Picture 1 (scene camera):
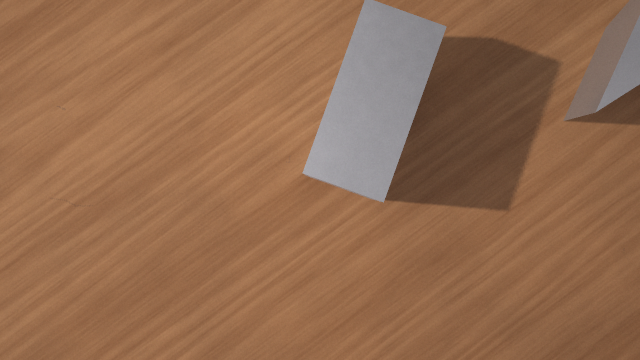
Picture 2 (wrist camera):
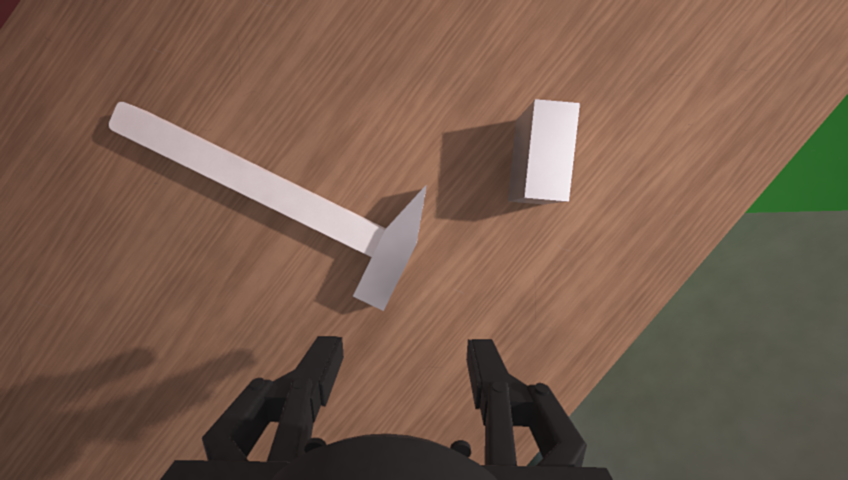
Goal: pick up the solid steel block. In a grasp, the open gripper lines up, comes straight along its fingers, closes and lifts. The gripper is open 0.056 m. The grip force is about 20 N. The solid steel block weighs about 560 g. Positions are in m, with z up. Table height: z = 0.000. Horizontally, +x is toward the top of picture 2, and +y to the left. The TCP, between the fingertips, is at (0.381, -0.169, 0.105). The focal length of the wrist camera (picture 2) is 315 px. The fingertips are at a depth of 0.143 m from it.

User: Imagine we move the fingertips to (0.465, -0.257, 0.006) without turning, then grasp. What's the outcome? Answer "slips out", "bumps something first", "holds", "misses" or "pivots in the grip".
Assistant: holds

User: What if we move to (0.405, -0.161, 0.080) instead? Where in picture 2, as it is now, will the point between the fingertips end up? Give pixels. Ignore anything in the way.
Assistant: (391, 285)

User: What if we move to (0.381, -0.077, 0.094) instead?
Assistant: (217, 339)
